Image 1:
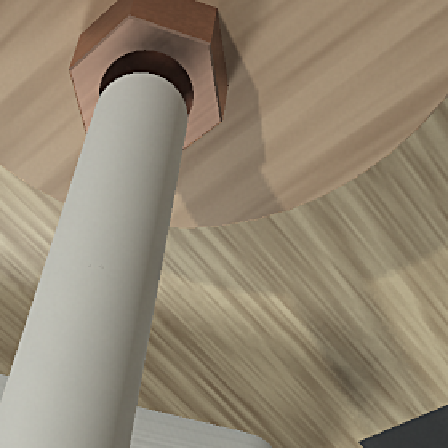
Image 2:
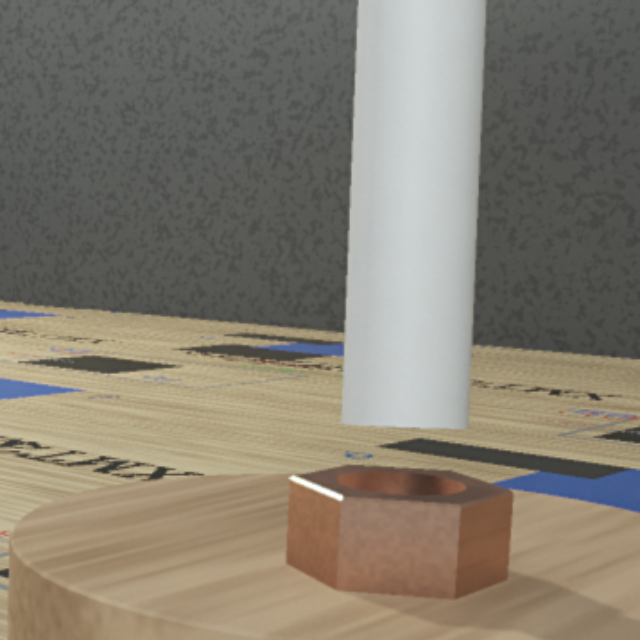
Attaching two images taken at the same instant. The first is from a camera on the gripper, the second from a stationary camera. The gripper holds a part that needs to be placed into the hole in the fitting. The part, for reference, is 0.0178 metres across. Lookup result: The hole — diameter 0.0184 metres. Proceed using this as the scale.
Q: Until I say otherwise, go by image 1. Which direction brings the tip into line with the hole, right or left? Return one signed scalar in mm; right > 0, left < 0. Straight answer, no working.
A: 0

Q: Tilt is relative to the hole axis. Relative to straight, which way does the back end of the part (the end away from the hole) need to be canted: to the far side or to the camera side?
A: Far side
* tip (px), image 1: (140, 120)
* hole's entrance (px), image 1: (145, 96)
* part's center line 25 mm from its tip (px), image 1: (124, 183)
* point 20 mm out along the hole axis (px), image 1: (131, 156)
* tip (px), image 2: (404, 426)
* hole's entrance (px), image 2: (400, 482)
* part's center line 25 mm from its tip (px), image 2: (411, 252)
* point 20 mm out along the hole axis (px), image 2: (408, 345)
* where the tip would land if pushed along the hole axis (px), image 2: (400, 482)
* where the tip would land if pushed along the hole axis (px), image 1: (146, 96)
